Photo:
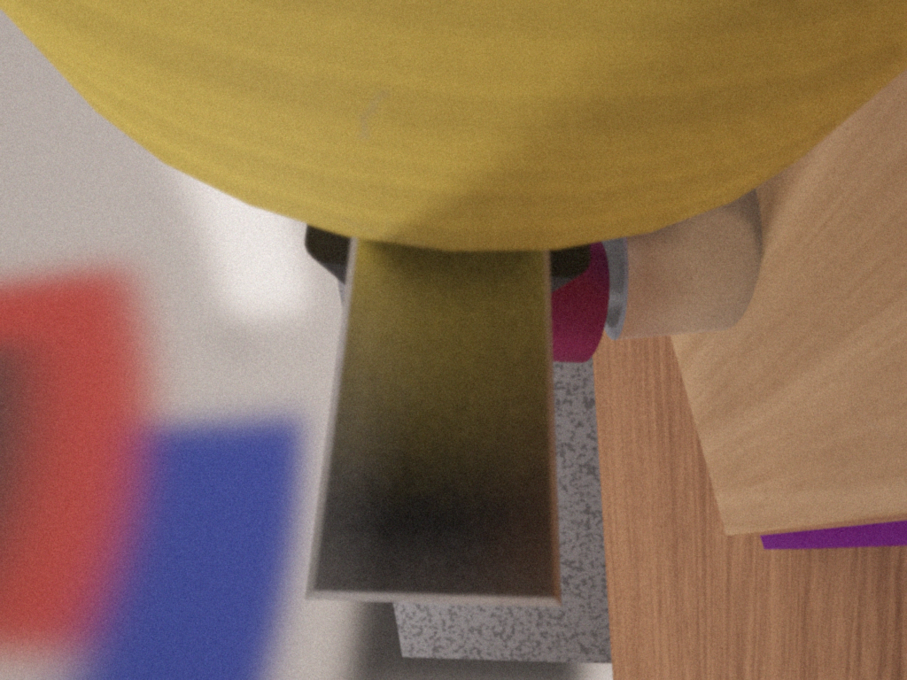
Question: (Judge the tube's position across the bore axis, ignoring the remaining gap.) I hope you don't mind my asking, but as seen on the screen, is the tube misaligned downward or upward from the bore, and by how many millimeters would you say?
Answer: Downward, 10.9 mm

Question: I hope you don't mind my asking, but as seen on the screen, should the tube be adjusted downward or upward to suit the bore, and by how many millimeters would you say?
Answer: Upward, 10.9 mm

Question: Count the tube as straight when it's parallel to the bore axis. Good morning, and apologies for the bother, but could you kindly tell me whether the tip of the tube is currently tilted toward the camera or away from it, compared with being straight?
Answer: Away

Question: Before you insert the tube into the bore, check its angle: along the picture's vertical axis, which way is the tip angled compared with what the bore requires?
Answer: Down
